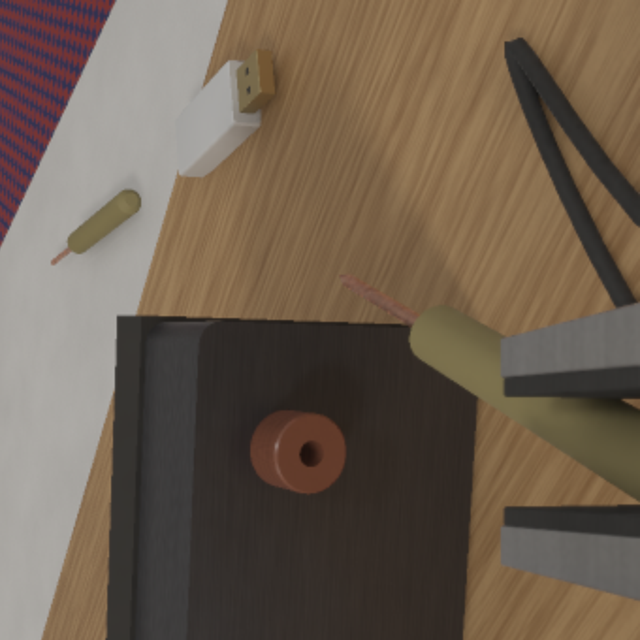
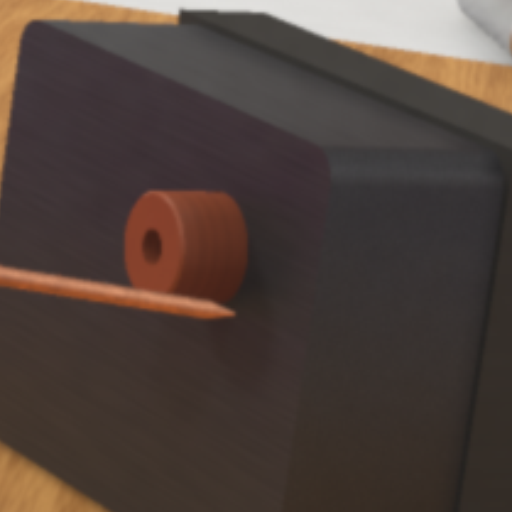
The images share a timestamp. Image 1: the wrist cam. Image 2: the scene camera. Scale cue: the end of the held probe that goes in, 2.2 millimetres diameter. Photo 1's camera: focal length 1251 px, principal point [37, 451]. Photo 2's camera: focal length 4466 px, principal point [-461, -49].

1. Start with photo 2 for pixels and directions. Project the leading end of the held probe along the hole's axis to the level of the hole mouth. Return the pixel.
[282, 314]
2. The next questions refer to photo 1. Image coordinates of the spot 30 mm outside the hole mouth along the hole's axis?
[408, 473]
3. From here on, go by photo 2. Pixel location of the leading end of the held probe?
[234, 313]
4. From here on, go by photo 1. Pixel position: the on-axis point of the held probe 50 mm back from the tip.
[496, 369]
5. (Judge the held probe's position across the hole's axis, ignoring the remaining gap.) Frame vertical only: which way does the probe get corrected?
Toward the bottom
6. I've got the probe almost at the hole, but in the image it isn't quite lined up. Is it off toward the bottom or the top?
top
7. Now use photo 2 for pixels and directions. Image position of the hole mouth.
[151, 247]
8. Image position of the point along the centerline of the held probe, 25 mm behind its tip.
[32, 281]
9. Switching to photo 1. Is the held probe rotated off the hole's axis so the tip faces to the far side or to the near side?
Far side
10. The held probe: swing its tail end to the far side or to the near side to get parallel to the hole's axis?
Far side
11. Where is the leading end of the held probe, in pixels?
[340, 275]
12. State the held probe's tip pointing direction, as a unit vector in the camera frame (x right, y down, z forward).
[-0.19, -0.37, 0.91]
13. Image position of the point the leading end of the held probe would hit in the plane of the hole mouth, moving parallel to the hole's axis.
[319, 277]
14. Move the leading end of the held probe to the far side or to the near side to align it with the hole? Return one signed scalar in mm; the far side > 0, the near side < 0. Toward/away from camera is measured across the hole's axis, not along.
1
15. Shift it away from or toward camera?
Away
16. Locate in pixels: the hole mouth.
[311, 453]
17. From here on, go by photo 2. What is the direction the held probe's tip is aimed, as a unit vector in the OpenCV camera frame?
[0.98, 0.17, 0.14]
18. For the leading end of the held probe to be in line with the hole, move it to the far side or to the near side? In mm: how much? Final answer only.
Far side, 30 mm
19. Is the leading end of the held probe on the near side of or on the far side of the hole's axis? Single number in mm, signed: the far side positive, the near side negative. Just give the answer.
-30
